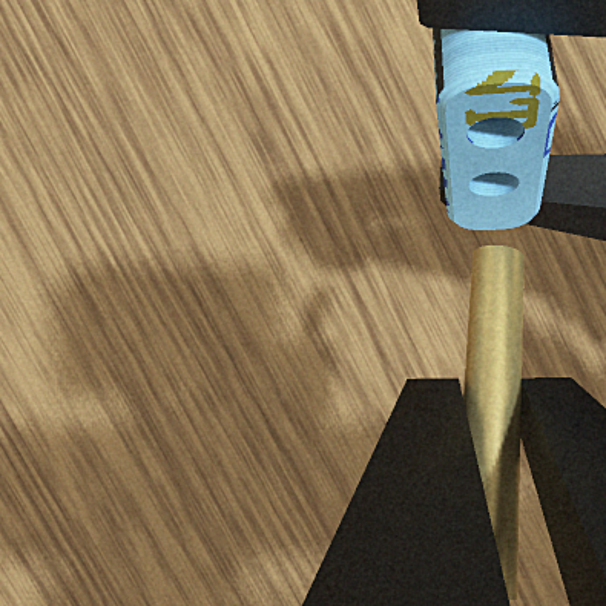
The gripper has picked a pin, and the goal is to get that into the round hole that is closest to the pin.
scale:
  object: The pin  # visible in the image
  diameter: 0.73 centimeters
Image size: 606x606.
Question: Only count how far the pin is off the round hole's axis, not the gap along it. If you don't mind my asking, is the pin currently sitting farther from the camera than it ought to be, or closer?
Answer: farther

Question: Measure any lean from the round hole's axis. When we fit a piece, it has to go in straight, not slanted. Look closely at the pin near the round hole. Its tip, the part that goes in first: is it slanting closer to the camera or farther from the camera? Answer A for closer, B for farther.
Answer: B

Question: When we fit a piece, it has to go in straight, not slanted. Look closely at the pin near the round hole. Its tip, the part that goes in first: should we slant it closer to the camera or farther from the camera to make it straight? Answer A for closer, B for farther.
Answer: A

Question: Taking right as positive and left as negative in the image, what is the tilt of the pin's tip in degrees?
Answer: 7.2°

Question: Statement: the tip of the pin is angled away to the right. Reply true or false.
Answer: true
